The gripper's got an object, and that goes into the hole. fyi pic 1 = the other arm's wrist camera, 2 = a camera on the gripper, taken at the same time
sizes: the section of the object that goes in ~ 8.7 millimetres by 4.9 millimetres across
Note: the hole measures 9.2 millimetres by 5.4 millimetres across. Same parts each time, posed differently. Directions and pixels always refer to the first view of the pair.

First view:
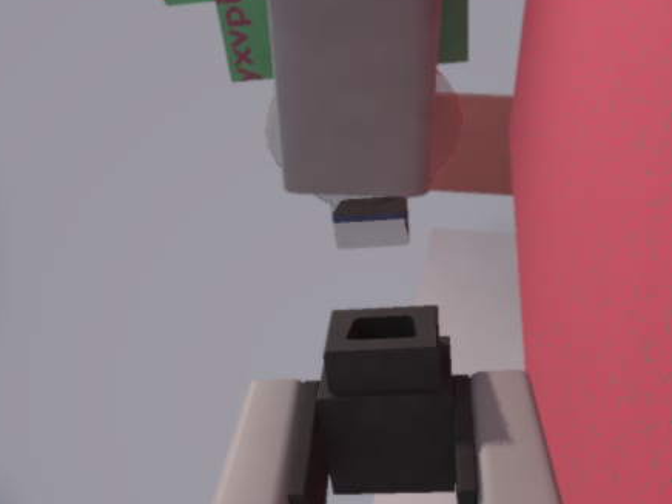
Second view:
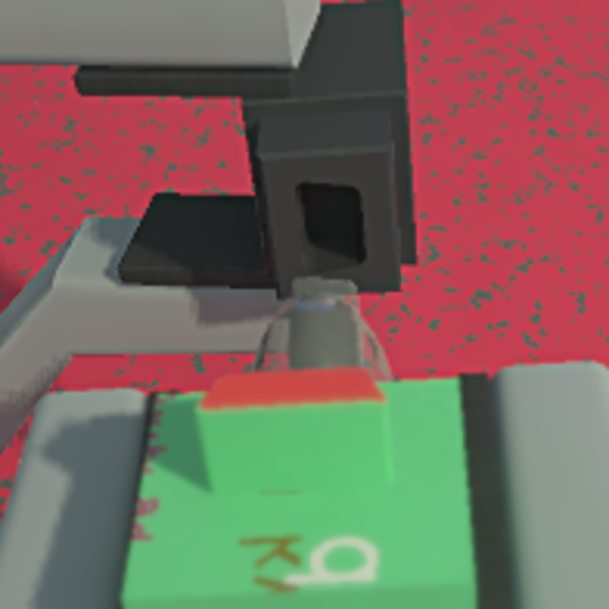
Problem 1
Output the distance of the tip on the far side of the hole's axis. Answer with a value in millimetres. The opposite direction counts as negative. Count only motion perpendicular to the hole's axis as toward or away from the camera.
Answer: 0.0

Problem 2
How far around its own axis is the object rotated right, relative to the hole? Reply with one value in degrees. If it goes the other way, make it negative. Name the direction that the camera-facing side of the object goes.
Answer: 0

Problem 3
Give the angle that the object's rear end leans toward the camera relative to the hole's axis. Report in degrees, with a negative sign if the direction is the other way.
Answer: 0
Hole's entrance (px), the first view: (382,327)
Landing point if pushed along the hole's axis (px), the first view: (382,327)

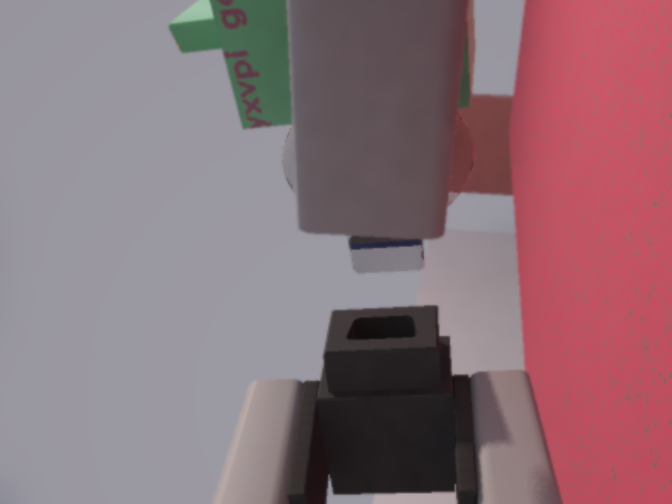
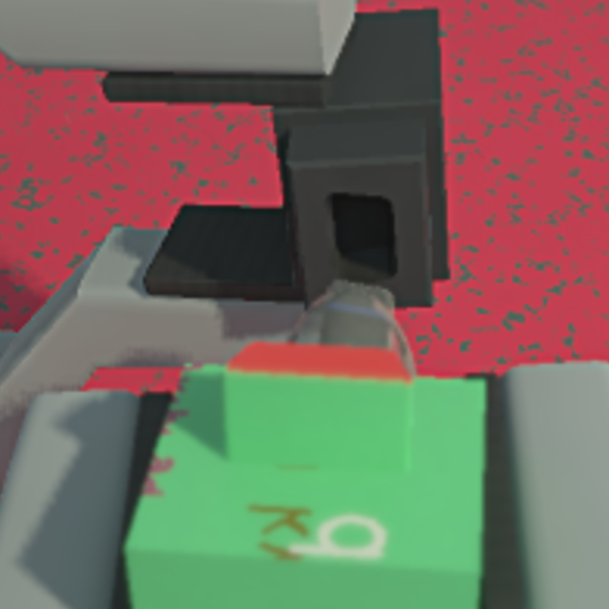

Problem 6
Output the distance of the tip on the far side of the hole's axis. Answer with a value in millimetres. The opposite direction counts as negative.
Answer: -0.1

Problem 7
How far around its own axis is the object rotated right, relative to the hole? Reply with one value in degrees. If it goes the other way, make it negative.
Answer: -5

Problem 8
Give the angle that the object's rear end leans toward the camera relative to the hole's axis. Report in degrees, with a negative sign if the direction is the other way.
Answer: 3
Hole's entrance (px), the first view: (382,327)
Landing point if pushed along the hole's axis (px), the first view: (396,326)

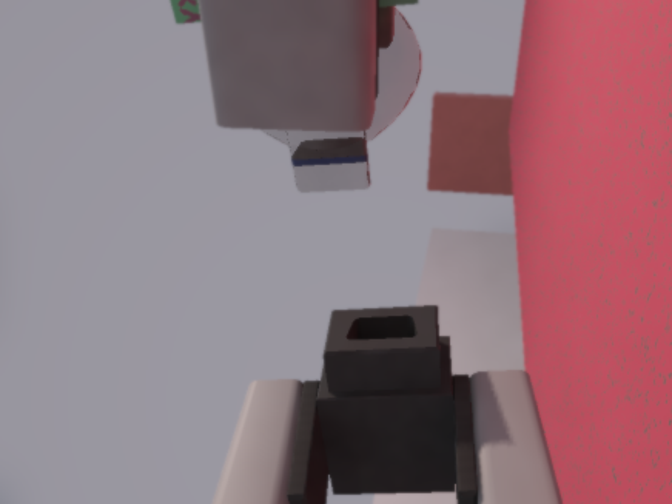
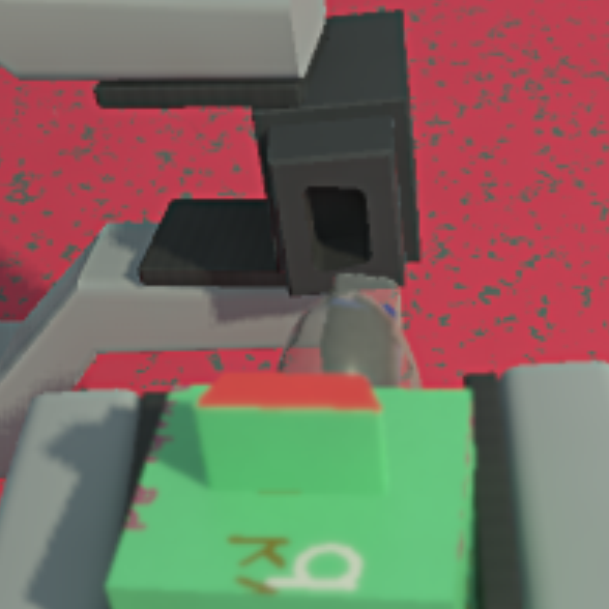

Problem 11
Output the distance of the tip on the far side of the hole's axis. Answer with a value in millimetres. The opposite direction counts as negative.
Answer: 3.6

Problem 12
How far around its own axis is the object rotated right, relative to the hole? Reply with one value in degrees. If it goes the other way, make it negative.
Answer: -1

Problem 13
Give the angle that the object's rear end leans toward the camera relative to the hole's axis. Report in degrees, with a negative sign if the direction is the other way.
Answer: 7
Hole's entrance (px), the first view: (382,327)
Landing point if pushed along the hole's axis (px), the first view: (352,316)

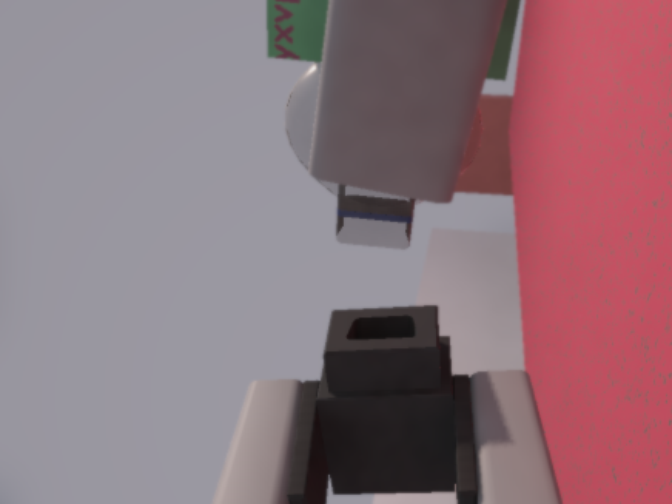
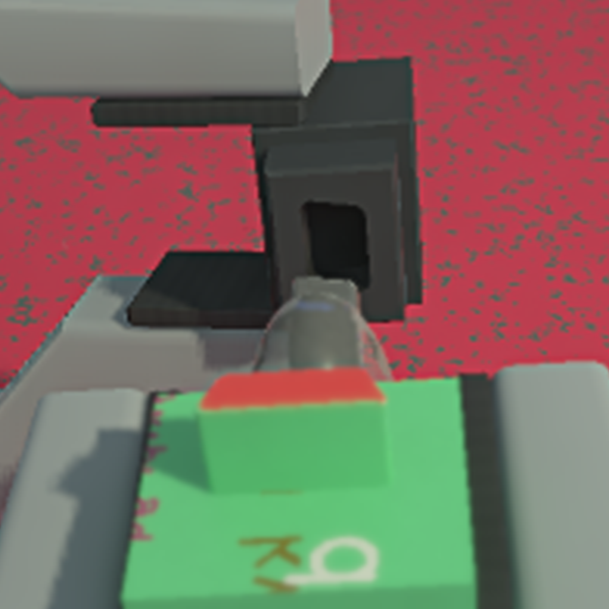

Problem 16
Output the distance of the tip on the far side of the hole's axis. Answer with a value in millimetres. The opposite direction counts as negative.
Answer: 0.0

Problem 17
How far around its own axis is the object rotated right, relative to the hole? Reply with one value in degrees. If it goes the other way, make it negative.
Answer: 0
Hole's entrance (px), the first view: (382,327)
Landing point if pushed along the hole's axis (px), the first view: (382,327)

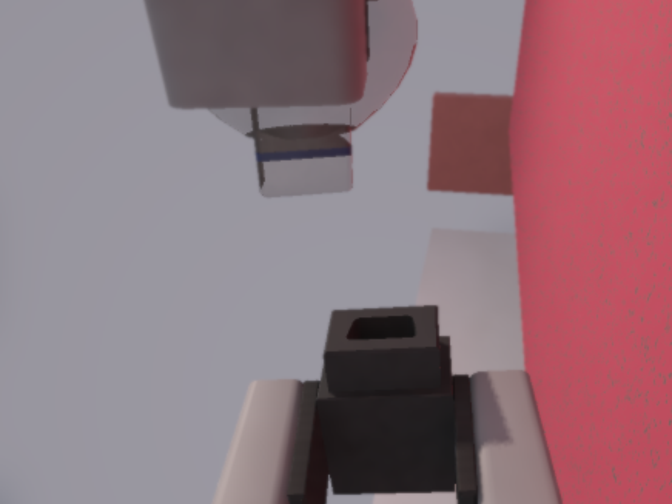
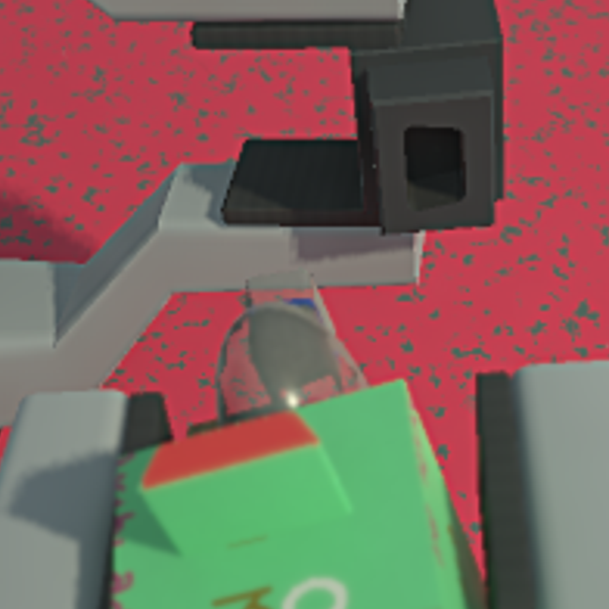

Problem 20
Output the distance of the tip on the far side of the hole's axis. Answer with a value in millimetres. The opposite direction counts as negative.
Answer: -11.8

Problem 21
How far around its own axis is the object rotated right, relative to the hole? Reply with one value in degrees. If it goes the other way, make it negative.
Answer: 12

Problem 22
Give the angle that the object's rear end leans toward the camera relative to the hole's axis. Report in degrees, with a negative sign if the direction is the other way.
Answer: -3
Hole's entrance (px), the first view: (382,327)
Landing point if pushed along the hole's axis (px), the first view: (336,387)
